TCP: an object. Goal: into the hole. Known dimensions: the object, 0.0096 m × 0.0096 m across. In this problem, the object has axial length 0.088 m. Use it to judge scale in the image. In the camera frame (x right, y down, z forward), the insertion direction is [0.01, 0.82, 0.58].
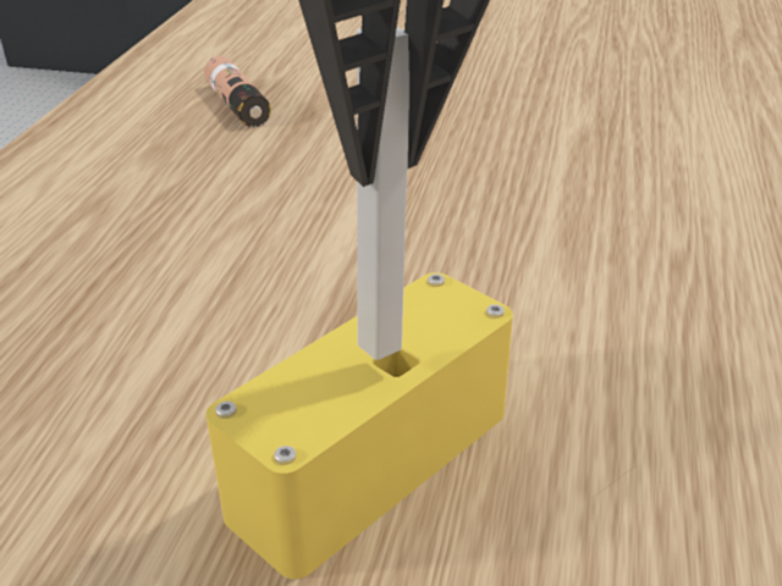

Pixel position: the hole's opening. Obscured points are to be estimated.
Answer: (396, 361)

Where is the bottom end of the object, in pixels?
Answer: (379, 346)

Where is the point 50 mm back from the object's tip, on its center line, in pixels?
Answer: (381, 184)

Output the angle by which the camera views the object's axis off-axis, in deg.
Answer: 54°

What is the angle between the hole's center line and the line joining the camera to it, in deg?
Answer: 50°

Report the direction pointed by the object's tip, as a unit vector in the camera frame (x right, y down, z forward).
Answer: [-0.02, 0.84, 0.54]

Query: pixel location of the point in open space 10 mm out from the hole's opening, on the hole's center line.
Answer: (396, 333)

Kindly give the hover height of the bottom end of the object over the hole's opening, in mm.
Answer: 9.3 mm

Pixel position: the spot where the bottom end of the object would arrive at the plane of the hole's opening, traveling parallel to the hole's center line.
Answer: (380, 371)

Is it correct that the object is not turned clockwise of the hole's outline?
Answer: No

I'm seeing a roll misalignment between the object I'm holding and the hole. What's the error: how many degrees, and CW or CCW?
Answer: 8° CW

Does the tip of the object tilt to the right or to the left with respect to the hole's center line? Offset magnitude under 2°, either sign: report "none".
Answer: none

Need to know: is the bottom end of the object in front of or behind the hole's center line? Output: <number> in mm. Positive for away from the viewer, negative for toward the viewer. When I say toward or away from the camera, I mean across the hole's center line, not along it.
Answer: -4.6

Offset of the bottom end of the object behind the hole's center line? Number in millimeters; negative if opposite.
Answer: -4.6

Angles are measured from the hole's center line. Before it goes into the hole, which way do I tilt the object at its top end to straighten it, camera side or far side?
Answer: Camera side

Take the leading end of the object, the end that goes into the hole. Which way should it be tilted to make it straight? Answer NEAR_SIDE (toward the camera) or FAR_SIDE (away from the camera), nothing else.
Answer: FAR_SIDE

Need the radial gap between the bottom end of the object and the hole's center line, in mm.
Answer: 6.5 mm
